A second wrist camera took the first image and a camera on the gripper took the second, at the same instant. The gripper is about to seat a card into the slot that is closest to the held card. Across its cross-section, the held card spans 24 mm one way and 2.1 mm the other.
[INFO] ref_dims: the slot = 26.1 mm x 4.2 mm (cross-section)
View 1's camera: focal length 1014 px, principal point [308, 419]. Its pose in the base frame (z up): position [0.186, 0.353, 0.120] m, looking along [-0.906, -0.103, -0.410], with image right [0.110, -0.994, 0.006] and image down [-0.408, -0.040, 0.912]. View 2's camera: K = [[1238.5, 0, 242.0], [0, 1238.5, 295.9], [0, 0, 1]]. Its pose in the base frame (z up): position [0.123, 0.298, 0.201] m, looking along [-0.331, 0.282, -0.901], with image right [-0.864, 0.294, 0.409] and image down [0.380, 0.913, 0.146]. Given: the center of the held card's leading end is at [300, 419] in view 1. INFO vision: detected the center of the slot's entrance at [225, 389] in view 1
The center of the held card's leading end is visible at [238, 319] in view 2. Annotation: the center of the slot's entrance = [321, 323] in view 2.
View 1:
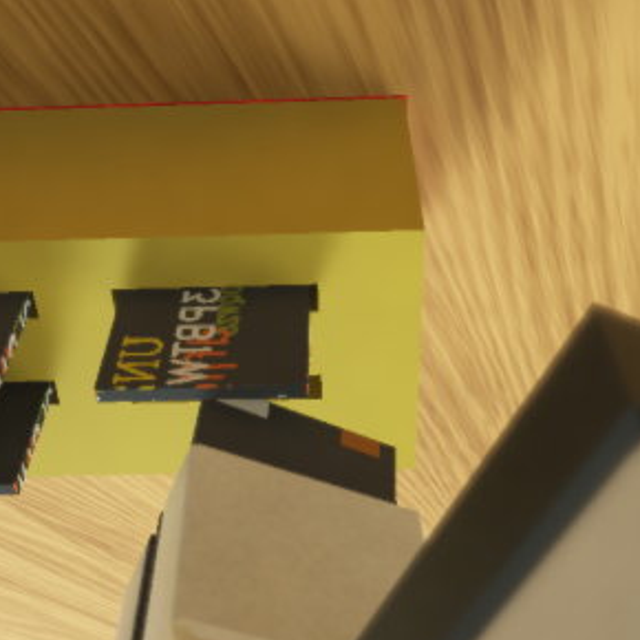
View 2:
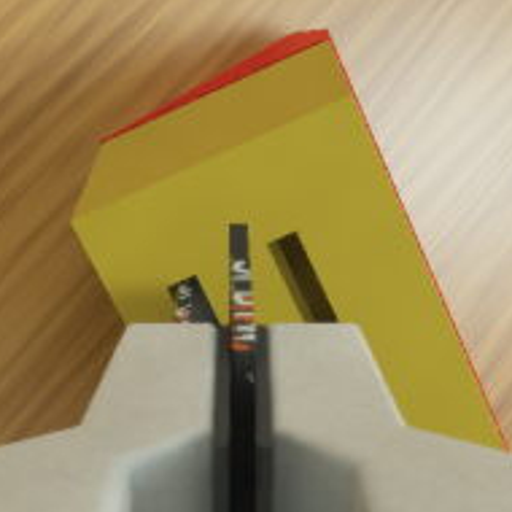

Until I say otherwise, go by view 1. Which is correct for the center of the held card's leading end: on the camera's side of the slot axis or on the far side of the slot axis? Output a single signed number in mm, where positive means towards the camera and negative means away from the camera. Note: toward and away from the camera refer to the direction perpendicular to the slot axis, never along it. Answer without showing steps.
+8.4
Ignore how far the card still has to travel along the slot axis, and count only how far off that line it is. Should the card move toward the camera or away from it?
away
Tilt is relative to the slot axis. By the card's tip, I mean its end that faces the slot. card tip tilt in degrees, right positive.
3
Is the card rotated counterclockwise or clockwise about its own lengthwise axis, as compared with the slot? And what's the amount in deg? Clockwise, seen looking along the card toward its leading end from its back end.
Clockwise, 25°
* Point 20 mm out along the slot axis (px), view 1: [213, 490]
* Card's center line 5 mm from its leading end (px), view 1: [298, 446]
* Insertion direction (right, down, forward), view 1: [0.01, -0.63, 0.77]
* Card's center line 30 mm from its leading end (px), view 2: [243, 451]
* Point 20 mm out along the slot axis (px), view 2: [332, 389]
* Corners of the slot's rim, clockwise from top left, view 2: [266, 243], [296, 230], [375, 399], [346, 411]
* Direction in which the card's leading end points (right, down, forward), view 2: [-0.02, -0.40, 0.92]
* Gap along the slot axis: 15.4 mm
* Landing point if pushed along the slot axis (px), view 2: [238, 274]
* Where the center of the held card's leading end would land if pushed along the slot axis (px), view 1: [302, 344]
